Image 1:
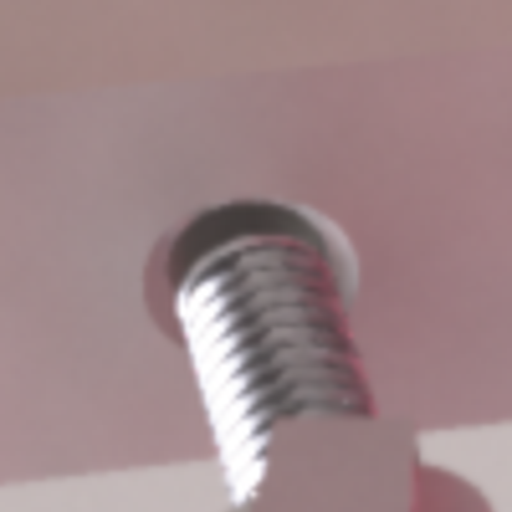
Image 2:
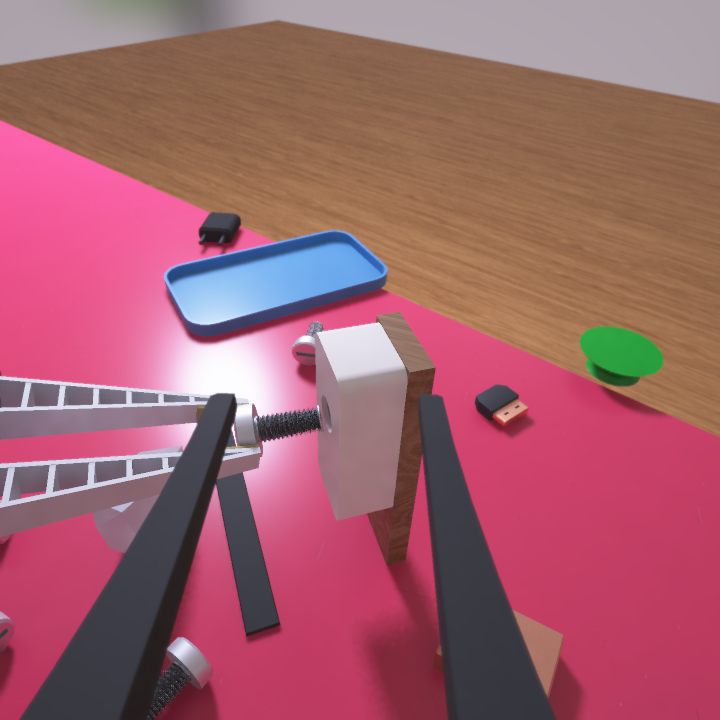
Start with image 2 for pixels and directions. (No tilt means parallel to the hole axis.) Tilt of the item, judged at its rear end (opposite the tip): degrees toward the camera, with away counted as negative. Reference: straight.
-11°
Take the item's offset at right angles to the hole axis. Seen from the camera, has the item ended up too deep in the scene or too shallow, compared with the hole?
Too shallow
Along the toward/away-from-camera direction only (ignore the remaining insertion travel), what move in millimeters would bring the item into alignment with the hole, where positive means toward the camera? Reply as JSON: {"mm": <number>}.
{"mm": -1.1}
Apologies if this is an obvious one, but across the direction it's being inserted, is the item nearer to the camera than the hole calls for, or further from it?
nearer
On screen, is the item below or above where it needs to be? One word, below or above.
below
